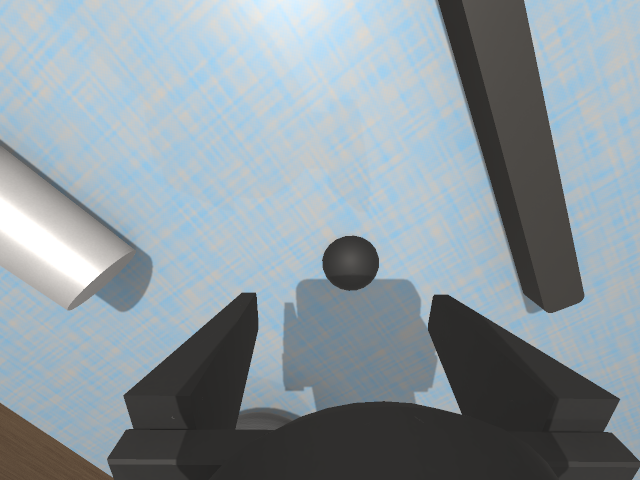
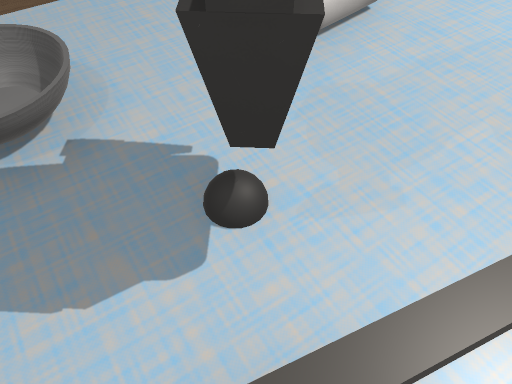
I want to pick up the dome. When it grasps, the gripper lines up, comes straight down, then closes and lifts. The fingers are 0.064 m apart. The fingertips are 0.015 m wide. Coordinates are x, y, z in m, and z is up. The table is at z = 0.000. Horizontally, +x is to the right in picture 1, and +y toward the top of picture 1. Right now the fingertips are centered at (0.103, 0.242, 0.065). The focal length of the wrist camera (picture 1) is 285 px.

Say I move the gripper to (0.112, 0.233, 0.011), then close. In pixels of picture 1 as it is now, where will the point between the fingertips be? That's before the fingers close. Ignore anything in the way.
(350, 266)

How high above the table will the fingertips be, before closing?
0.011 m

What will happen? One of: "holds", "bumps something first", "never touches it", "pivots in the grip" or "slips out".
slips out
